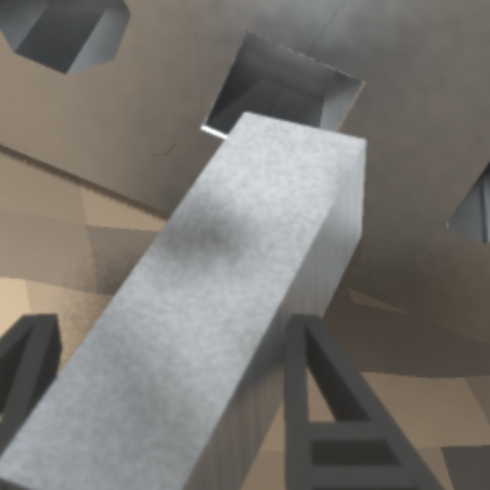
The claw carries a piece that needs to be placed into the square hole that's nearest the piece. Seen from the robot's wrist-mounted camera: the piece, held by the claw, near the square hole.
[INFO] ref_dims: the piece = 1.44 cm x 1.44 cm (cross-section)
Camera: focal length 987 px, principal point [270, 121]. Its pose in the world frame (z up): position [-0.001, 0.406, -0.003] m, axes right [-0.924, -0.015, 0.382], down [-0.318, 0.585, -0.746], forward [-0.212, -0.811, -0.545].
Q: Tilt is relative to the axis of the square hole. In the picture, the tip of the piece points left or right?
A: right
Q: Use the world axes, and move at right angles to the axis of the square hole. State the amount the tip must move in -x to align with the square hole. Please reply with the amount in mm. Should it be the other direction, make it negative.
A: -4
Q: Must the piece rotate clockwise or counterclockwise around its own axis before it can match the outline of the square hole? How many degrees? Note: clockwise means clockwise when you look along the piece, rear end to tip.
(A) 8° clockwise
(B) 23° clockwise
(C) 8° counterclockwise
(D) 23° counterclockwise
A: B
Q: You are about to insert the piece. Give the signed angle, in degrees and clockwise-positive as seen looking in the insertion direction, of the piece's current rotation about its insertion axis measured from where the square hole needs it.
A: -23°
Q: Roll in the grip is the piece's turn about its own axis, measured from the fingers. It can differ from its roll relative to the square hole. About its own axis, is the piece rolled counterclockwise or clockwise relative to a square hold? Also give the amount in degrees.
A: Counterclockwise, 1°
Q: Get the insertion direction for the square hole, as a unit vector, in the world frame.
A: [-0.13, -0.99, 0.00]
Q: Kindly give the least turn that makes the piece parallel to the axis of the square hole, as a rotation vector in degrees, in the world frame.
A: [10, -1, 12]
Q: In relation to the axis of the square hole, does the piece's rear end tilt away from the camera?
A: Yes
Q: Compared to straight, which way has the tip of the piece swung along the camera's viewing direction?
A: Toward the camera
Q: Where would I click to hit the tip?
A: [304, 174]
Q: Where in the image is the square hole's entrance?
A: [281, 105]
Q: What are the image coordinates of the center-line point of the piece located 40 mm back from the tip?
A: [140, 457]
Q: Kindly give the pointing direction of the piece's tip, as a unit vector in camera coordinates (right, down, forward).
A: [0.38, -0.57, 0.73]
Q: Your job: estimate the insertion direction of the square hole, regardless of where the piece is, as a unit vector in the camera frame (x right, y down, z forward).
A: [0.14, -0.54, 0.83]
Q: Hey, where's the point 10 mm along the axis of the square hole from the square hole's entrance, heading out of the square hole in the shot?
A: [270, 149]
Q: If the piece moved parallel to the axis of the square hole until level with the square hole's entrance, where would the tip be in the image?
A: [315, 111]
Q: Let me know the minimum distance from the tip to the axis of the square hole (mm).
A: 5 mm
